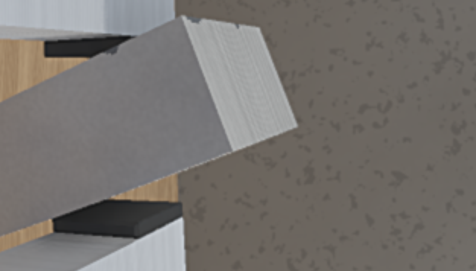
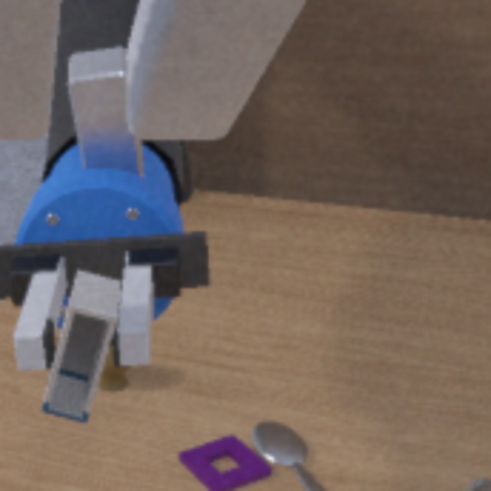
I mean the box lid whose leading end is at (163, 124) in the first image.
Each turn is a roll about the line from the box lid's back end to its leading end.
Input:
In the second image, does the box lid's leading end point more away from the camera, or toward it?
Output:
toward
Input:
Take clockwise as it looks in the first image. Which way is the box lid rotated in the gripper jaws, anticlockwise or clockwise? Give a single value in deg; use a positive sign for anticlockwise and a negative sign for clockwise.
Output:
20
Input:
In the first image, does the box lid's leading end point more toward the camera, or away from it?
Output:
away
